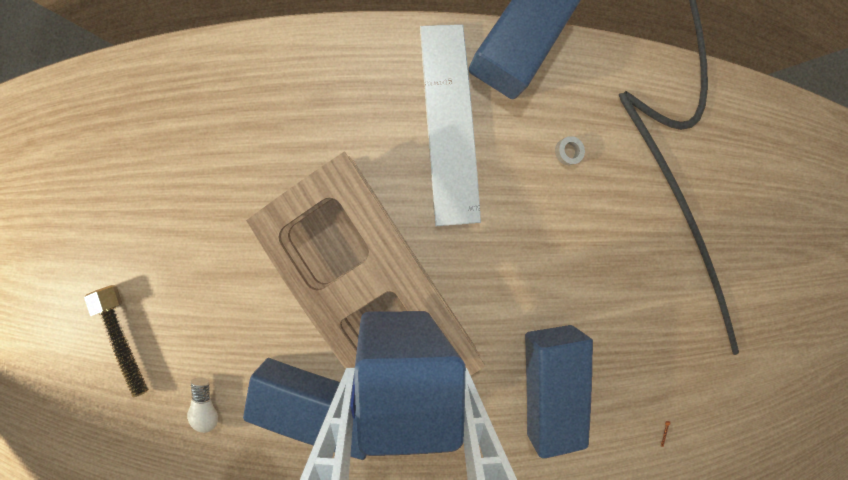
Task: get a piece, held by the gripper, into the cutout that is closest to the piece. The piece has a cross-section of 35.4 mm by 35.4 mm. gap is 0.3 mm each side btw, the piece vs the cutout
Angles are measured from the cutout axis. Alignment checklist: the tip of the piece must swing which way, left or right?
right
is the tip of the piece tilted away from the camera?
yes
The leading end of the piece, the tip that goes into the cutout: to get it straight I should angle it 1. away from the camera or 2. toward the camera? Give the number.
2
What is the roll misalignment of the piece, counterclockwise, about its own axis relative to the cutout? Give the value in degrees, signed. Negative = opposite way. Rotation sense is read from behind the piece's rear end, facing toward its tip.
-33
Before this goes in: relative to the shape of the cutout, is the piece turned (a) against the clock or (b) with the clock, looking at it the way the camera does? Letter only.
b
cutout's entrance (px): (383, 333)
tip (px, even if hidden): (396, 344)
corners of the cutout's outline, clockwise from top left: (337, 323), (392, 288), (429, 342), (374, 375)
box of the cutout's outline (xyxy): [337, 288, 429, 375]
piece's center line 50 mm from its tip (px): (403, 378)
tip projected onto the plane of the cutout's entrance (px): (396, 336)
